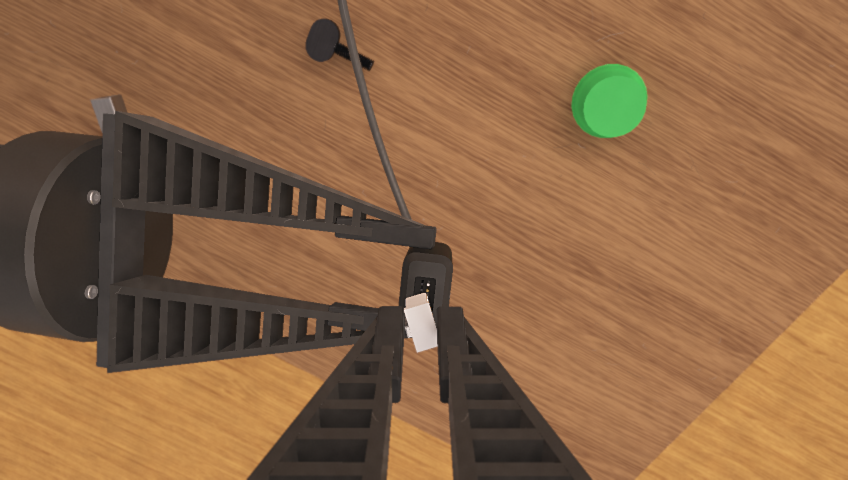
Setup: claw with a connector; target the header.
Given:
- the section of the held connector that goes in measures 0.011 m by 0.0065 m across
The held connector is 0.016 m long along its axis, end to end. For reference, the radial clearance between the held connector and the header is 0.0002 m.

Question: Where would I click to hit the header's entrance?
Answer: [424, 294]
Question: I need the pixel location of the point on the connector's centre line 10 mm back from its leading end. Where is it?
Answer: [421, 321]
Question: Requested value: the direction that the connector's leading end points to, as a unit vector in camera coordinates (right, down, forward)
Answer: [-0.04, -0.14, 0.99]
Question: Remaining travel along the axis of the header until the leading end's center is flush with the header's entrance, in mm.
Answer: Hard to tell when looking along the axis: roughly 2 to 21 mm. A look from the side would help.
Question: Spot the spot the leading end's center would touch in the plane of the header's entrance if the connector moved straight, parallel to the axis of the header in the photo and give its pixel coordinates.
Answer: [422, 302]
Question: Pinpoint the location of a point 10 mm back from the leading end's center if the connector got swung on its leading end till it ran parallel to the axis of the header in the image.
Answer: [418, 321]
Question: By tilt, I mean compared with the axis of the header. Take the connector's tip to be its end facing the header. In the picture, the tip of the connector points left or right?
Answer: left
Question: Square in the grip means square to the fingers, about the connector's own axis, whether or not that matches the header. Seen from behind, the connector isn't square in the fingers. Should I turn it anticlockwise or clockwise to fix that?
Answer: clockwise
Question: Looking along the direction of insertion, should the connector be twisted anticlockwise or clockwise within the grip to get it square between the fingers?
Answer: clockwise
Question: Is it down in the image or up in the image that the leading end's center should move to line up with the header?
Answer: Up
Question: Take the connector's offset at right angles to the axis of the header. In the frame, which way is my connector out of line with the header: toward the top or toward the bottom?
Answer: bottom
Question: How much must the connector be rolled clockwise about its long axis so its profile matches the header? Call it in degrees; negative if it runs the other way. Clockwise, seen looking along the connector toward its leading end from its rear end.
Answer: 22.6
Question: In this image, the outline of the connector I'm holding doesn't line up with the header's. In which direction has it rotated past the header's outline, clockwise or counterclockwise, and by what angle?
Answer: Counterclockwise, 22.6°.
